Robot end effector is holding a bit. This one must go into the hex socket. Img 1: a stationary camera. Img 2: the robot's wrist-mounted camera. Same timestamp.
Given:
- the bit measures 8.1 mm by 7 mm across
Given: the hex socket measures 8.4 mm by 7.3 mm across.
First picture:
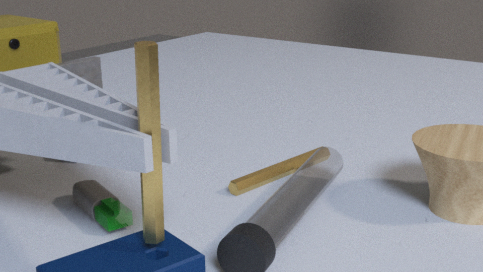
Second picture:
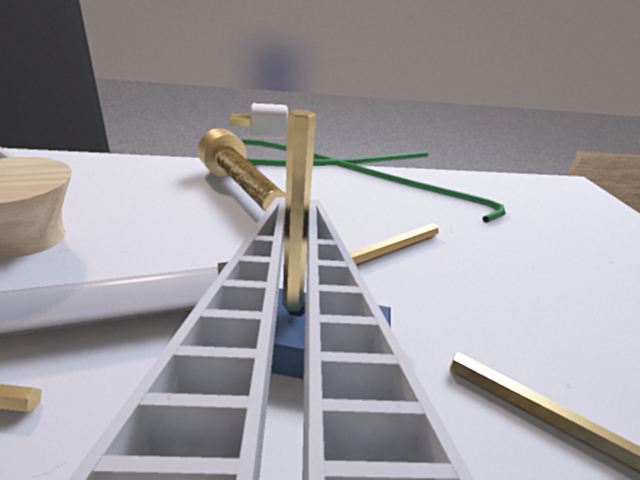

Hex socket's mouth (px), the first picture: (156, 253)
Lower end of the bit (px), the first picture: (154, 240)
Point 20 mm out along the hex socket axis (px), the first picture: (153, 202)
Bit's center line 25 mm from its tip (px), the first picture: (151, 176)
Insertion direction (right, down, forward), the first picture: [0.02, 0.95, 0.32]
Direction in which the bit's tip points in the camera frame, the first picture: [-0.01, 0.95, 0.32]
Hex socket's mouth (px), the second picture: (296, 308)
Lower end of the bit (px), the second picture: (292, 305)
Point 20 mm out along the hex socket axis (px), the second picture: (299, 267)
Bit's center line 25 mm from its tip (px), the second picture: (295, 250)
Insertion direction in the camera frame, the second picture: [-0.09, 0.84, 0.53]
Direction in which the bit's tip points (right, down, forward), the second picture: [-0.08, 0.85, 0.52]
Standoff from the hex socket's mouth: 3.8 mm
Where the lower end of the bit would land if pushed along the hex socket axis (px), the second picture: (292, 313)
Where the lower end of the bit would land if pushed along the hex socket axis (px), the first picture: (154, 249)
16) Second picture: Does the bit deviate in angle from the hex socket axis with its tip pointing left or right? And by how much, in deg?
1° right
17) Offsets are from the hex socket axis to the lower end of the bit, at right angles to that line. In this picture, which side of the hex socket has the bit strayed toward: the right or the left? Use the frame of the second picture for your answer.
It has strayed toward the left.
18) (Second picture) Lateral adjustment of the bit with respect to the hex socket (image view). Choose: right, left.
Right
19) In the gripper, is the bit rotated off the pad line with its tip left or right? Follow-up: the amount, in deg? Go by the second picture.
1° right
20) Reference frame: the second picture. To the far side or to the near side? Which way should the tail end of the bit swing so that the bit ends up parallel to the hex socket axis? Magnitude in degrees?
1° to the near side
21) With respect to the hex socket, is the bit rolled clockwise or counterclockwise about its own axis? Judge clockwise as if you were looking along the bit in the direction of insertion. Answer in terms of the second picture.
Counterclockwise
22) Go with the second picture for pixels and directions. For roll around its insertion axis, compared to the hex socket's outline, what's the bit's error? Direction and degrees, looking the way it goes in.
Counterclockwise 10°
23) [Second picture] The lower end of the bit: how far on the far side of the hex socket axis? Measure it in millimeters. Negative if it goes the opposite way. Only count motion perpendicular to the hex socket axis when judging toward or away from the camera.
-2.7
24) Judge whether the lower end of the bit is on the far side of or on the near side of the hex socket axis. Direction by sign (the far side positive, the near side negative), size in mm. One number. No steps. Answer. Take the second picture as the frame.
-2.7
